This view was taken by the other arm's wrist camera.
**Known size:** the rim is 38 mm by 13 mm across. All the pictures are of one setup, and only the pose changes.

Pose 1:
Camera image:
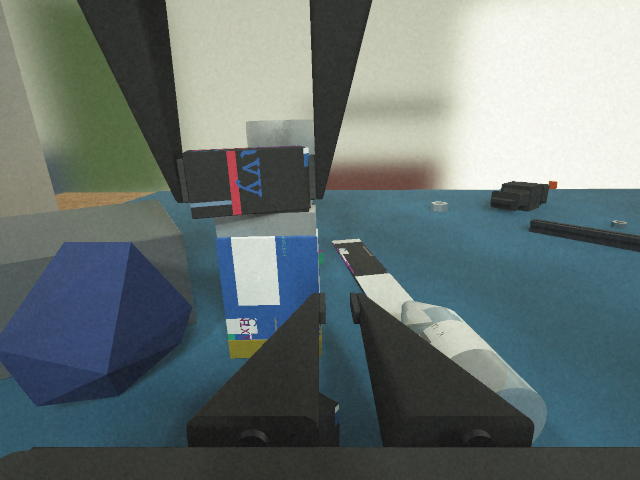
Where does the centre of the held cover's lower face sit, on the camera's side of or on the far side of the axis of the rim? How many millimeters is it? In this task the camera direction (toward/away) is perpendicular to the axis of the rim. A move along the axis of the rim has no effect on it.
1.6 mm to the camera's side
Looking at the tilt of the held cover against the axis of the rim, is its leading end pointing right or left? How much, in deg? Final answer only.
0 degrees
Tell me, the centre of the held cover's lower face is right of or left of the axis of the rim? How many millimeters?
5.7 mm left
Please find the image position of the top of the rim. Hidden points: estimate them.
(267, 209)
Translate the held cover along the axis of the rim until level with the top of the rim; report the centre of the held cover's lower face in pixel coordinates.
(252, 211)

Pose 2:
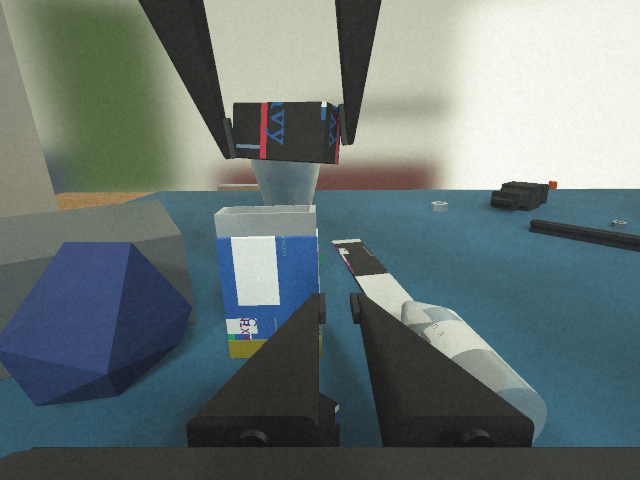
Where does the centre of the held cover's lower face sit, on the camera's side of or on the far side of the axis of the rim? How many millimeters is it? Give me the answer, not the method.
18.1 mm to the far side
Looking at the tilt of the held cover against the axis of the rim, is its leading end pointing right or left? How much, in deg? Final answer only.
6 degrees left
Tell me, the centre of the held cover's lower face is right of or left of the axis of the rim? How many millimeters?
8.8 mm right
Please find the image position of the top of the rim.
(267, 209)
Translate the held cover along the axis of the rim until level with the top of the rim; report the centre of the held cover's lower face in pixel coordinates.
(287, 199)

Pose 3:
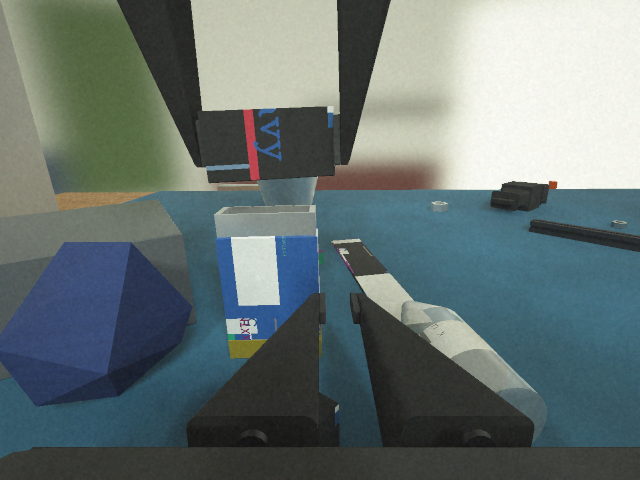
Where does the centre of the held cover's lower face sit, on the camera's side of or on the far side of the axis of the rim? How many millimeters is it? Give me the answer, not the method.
7.5 mm to the camera's side
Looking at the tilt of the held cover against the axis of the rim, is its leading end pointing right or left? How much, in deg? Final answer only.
1 degree right
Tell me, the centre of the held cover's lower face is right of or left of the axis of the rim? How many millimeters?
3.2 mm right
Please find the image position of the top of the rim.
(267, 209)
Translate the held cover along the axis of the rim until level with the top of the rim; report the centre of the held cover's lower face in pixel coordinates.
(275, 213)

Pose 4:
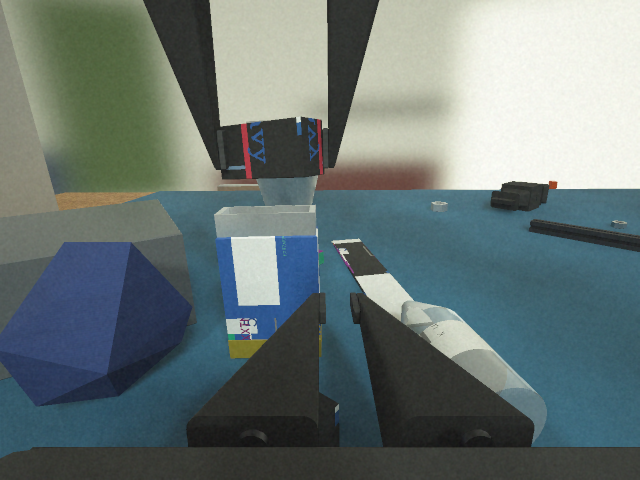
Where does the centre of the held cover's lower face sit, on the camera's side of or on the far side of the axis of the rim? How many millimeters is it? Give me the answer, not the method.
18.7 mm to the far side
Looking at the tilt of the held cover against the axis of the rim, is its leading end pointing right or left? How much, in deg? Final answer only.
1 degree right
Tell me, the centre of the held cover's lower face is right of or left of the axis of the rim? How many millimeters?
3.2 mm right
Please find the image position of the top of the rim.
(267, 209)
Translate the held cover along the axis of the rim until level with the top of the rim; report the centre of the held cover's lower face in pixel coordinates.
(274, 199)

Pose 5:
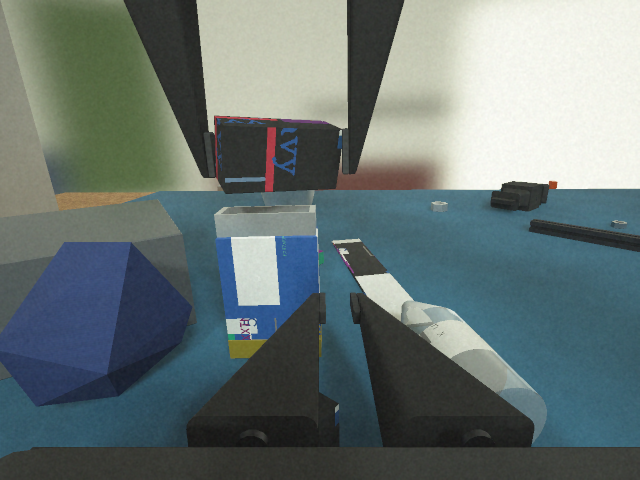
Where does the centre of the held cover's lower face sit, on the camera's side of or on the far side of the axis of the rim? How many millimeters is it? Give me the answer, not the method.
1.3 mm to the camera's side
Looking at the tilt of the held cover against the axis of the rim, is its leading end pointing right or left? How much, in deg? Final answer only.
7 degrees left
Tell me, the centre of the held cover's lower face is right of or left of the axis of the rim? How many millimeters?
4.5 mm right
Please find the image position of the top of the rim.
(267, 209)
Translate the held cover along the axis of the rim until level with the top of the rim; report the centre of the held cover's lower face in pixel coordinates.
(278, 209)

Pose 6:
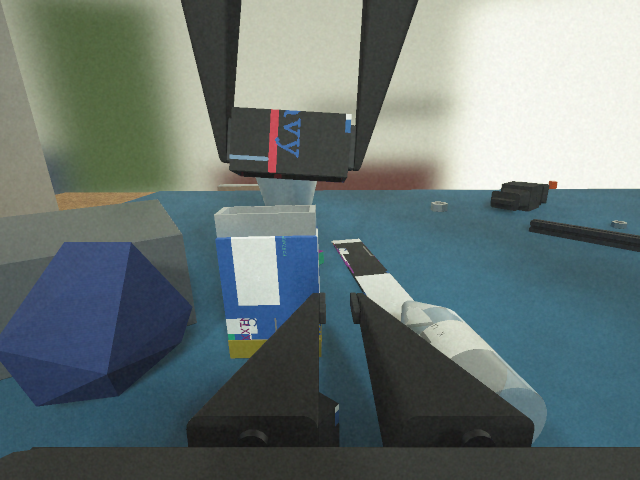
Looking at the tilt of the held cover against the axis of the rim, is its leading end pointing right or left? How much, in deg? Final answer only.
7 degrees left
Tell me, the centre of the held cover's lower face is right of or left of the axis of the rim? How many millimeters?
9.8 mm right
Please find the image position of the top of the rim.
(267, 209)
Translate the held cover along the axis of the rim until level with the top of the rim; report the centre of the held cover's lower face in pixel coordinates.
(292, 208)

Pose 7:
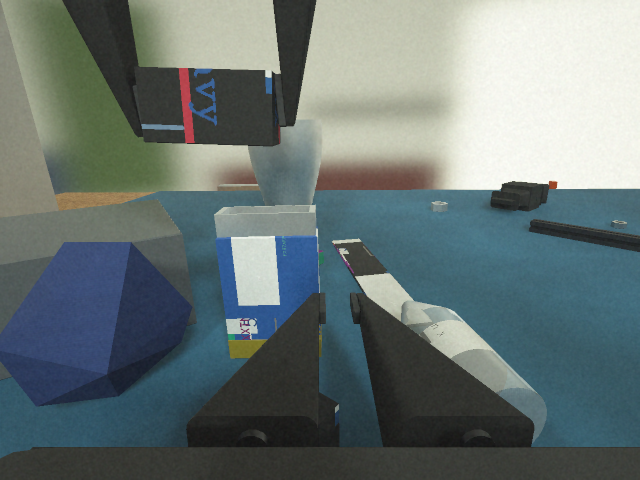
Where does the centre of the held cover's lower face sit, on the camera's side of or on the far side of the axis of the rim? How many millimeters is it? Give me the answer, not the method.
3.7 mm to the camera's side
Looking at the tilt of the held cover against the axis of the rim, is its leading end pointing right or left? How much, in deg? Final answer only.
3 degrees left
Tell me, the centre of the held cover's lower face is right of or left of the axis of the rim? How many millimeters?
15.8 mm left
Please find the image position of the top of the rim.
(267, 209)
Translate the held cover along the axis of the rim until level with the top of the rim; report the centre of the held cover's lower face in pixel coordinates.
(225, 215)

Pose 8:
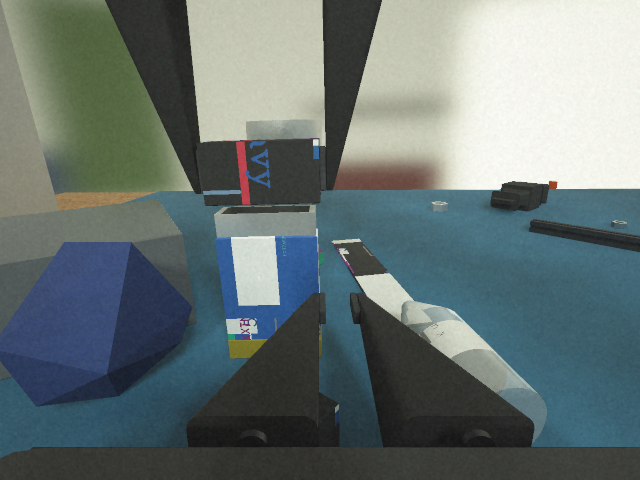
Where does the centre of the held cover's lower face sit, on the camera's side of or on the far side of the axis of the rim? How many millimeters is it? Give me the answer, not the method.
0.0 mm
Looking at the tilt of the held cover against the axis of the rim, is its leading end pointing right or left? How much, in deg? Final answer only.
0 degrees
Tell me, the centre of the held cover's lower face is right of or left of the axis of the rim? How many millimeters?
0.0 mm
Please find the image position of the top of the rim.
(267, 209)
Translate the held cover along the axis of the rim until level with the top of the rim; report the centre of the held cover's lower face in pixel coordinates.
(267, 209)
